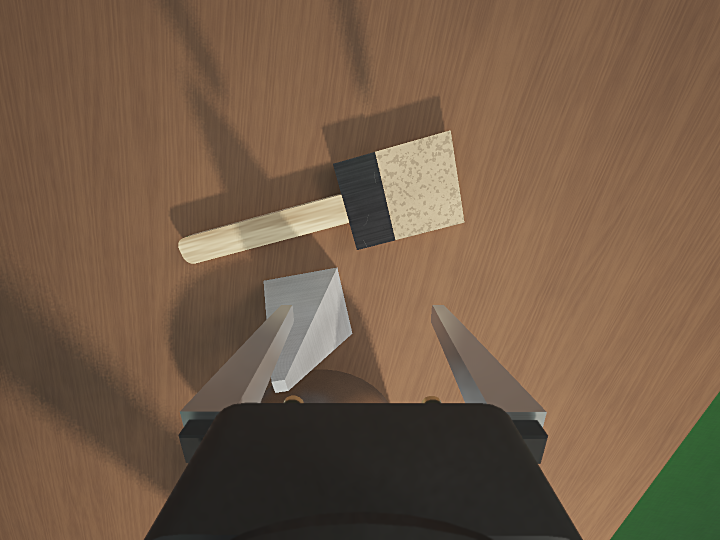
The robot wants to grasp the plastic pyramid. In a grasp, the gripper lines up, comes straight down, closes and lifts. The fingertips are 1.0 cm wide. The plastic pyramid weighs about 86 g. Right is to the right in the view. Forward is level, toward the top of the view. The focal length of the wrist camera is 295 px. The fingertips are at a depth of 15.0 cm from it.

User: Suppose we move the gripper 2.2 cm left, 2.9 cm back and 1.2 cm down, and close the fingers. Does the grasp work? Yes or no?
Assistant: Yes

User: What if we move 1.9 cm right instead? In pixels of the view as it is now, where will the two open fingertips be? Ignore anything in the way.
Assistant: (329, 313) and (468, 313)

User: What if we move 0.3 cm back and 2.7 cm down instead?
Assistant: (303, 297) and (420, 297)
